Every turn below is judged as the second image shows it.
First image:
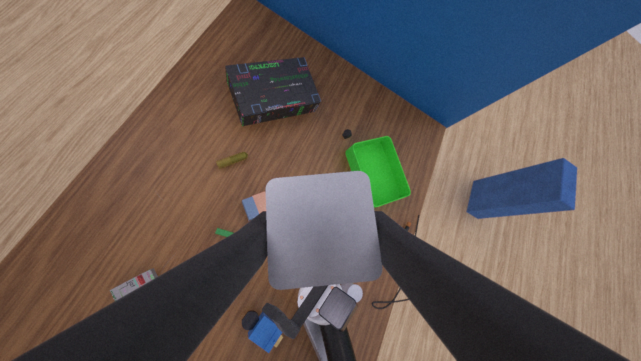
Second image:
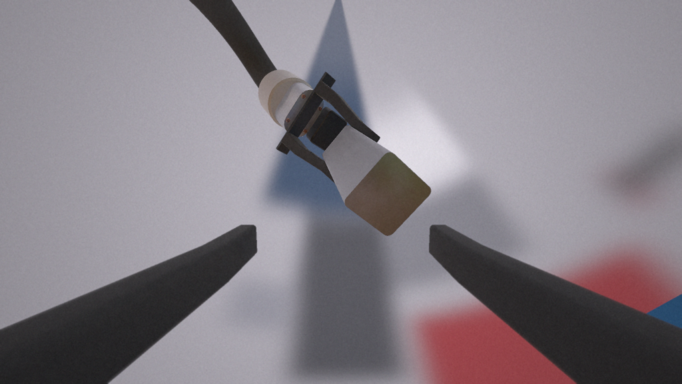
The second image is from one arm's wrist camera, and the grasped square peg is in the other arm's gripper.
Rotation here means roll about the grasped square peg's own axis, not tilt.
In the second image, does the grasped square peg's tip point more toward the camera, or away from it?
toward
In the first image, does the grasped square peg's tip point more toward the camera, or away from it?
away
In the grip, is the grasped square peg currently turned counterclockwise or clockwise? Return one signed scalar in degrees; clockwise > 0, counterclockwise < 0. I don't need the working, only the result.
5
